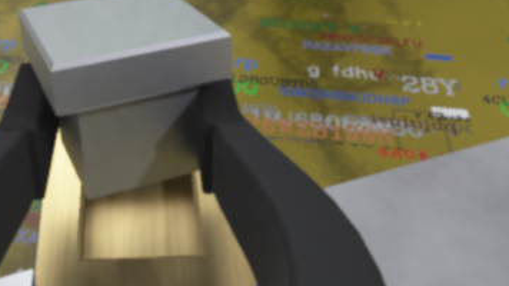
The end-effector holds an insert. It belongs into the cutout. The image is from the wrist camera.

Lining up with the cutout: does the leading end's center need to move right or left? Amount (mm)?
2 mm right
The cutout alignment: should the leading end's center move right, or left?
Right
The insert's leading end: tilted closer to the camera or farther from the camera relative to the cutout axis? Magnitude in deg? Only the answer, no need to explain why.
20° closer
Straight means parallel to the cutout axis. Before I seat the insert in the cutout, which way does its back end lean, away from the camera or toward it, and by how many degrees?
Away from the camera, by 20 degrees.
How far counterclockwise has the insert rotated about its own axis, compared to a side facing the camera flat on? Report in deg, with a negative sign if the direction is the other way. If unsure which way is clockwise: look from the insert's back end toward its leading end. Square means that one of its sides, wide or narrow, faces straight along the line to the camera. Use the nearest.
16
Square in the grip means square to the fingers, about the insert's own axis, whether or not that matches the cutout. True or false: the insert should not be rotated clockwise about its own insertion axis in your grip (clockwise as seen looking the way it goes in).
False
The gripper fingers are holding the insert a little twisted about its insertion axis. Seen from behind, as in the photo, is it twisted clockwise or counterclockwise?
Counterclockwise
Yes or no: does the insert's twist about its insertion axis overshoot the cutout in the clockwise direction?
No
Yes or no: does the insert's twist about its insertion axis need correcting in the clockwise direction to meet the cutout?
Yes
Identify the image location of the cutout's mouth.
(139, 203)
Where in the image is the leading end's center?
(127, 155)
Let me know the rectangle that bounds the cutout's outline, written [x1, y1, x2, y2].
[79, 155, 200, 256]
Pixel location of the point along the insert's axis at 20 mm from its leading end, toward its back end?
(121, 81)
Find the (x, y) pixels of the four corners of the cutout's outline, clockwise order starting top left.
(85, 159), (191, 155), (200, 252), (79, 256)
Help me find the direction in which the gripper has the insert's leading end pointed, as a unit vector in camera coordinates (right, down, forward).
[0.06, 0.93, 0.37]
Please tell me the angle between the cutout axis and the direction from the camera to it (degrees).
34
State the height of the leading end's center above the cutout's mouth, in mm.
21
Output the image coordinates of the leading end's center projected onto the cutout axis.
(136, 154)
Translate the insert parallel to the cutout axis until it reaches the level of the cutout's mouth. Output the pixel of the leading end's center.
(131, 203)
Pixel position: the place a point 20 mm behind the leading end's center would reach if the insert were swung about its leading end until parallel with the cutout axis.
(123, 99)
